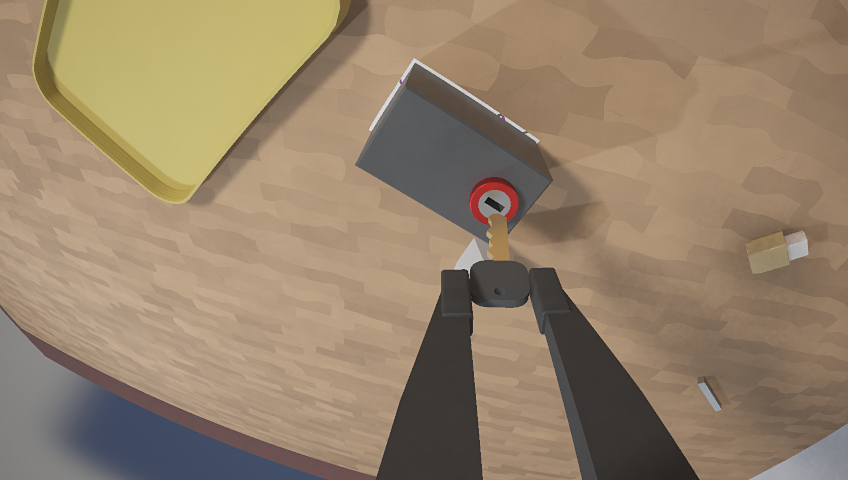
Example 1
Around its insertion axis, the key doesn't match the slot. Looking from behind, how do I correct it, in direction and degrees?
Clockwise by 34°
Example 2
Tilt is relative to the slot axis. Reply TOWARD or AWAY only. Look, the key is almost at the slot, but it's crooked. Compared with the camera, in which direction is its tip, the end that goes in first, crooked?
TOWARD
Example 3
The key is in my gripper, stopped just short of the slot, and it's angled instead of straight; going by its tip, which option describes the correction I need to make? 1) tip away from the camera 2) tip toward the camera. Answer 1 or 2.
1
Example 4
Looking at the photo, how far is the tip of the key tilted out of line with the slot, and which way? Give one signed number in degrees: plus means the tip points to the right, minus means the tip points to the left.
3°
